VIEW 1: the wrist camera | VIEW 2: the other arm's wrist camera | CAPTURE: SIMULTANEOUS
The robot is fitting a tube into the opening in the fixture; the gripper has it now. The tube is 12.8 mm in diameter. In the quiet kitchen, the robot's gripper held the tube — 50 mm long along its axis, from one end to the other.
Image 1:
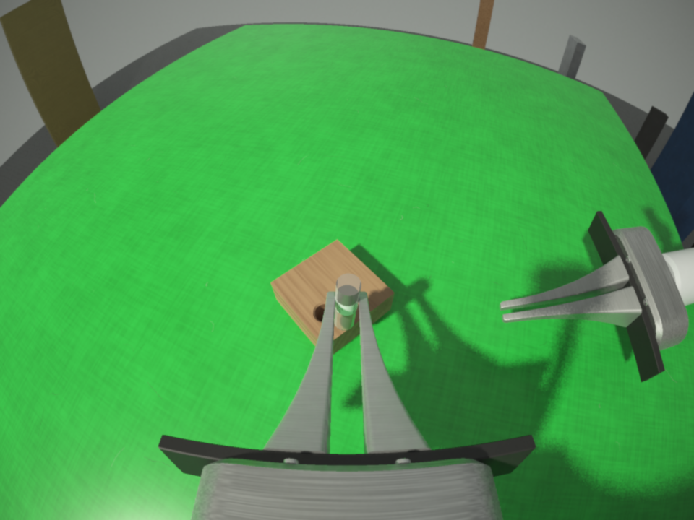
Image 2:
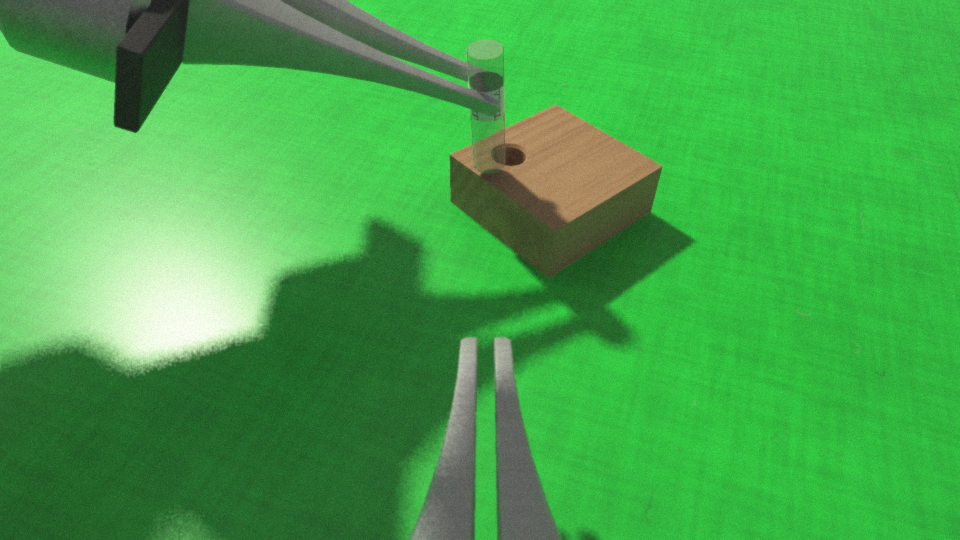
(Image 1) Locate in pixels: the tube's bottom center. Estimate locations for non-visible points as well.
(344, 321)

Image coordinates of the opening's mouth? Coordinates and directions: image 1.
(324, 312)

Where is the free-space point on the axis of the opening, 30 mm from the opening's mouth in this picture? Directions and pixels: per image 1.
(321, 288)

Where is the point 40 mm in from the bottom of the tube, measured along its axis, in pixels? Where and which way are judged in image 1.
(347, 293)

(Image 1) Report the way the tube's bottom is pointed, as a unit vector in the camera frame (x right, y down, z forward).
[-0.06, 0.54, 0.84]

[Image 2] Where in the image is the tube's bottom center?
(489, 164)

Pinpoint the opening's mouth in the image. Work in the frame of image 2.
(509, 154)

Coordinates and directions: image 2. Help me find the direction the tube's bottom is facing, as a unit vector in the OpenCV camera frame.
[0.03, 0.66, 0.75]

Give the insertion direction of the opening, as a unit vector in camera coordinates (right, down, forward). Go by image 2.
[-0.02, 0.71, 0.71]

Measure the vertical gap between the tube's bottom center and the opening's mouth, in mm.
4 mm

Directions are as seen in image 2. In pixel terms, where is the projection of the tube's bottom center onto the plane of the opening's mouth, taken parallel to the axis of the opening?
(488, 172)

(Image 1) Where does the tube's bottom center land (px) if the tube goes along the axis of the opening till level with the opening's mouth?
(344, 324)

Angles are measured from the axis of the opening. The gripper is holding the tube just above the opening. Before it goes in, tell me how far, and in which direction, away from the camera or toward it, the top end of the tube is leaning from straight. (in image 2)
3.3 degrees, toward the camera

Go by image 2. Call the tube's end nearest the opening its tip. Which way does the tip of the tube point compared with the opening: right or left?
Right

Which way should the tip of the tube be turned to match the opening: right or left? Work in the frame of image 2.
Left

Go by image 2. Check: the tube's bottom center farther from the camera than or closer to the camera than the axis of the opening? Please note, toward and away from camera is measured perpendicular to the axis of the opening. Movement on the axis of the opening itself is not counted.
closer

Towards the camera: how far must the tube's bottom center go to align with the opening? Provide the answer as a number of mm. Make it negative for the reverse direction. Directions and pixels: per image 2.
-13
